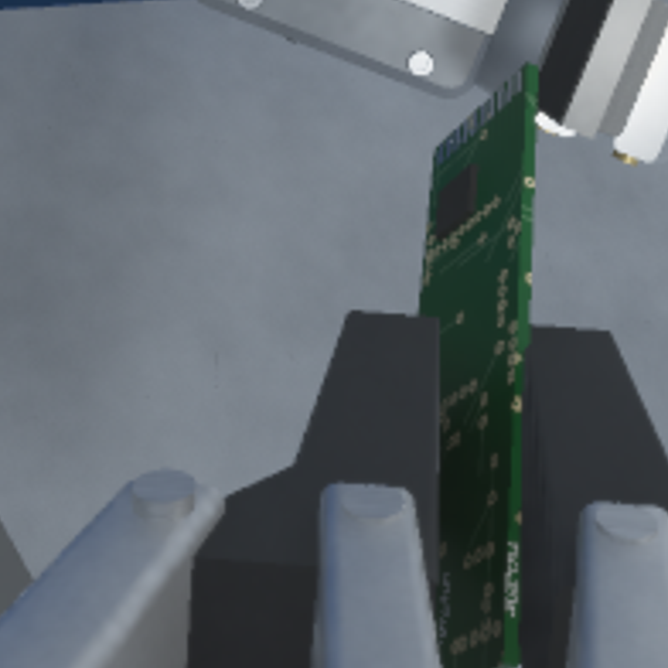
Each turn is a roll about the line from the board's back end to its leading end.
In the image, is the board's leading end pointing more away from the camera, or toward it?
Away
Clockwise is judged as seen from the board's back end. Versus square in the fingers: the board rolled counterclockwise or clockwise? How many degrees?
28° clockwise
